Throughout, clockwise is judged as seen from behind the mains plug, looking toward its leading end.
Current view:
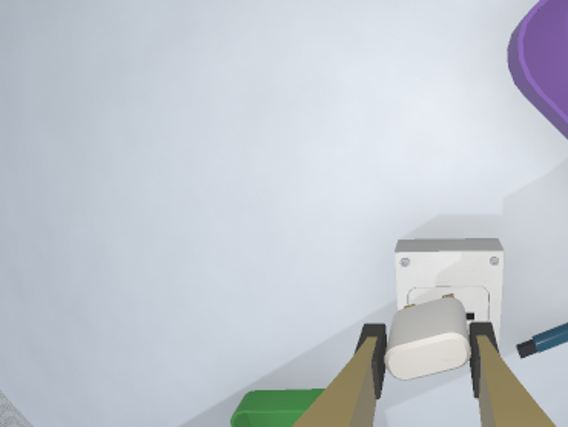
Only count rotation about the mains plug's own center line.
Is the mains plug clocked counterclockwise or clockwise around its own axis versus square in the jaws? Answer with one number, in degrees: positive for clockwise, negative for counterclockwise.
-16
